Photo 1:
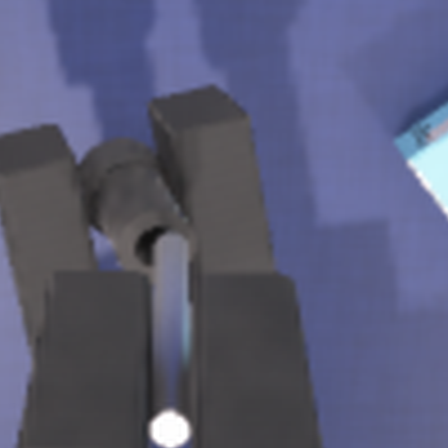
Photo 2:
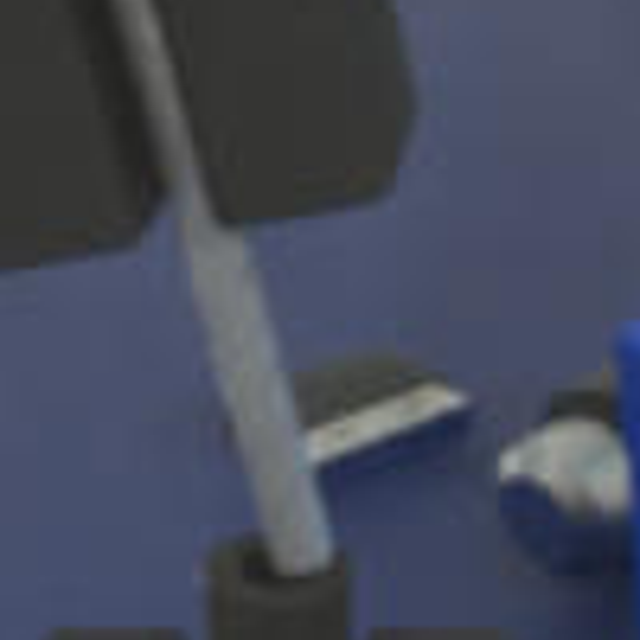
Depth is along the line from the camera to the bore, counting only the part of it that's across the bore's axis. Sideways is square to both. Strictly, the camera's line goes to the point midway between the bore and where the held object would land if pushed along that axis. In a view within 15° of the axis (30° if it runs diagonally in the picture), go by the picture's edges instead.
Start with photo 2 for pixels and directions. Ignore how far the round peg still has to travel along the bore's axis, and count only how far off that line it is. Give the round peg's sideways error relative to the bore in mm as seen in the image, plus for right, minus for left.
+1.8 mm
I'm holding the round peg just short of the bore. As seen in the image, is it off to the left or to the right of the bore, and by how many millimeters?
To the right, 1.8 mm
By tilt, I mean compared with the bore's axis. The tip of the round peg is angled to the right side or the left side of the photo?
It is angled to the right side.
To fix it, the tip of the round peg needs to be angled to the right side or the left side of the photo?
It needs to be angled to the left side.
